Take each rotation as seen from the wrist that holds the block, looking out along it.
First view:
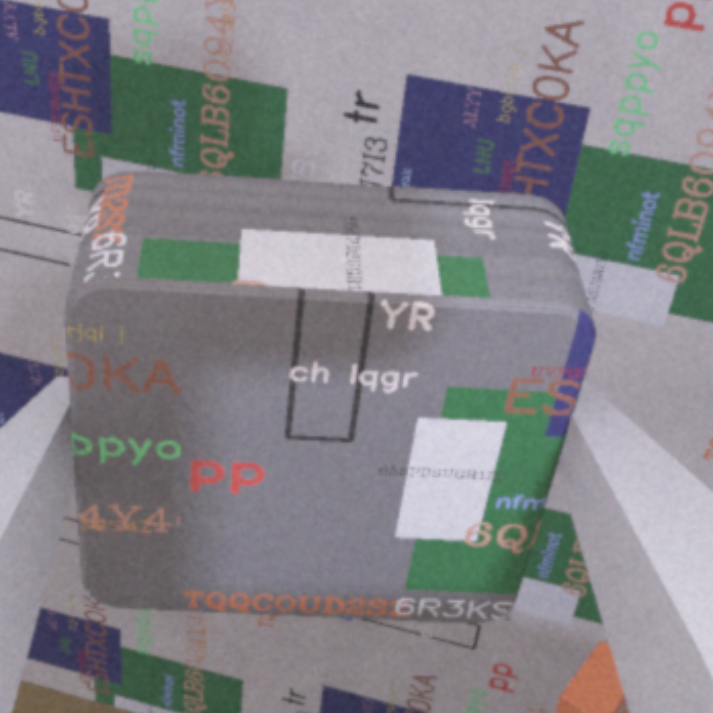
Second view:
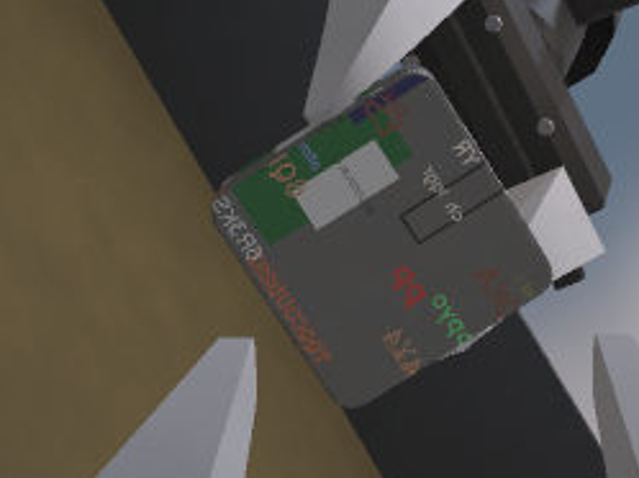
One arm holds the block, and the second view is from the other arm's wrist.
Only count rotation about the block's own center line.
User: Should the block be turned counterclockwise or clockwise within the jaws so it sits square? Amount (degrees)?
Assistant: counterclockwise, 5.1°

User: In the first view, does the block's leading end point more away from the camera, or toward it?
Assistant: away

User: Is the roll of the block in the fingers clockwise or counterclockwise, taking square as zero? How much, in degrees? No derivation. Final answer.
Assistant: clockwise, 5.1°
